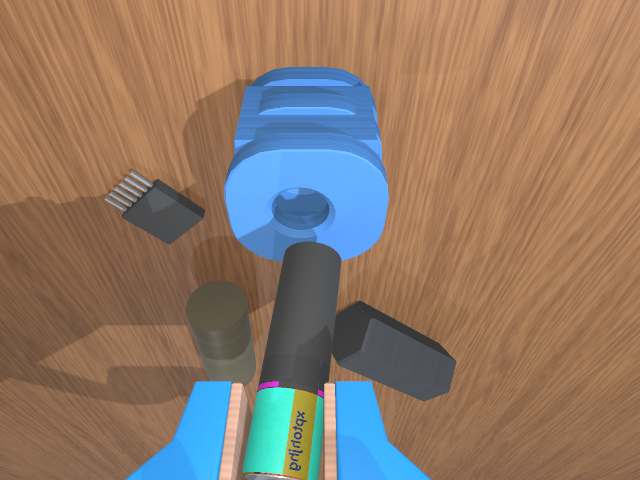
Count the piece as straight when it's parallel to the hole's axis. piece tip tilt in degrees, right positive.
6
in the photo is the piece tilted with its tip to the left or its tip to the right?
right
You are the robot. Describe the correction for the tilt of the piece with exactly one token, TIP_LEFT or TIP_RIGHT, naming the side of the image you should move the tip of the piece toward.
TIP_LEFT
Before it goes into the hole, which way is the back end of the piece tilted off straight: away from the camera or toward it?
The back end is tilted 7° away from the camera.
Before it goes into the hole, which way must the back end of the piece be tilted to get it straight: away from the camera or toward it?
The back end must be tilted 7° toward the camera.
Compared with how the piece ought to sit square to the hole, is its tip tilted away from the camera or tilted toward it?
Toward it
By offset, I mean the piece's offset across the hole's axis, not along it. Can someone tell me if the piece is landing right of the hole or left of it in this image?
It's landing right of it.
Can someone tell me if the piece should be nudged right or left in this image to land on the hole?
It should be nudged left.
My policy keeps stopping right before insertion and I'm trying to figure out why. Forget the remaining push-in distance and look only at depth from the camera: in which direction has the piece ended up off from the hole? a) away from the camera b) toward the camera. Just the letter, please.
a
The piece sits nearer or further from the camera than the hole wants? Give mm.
Further, 4 mm.
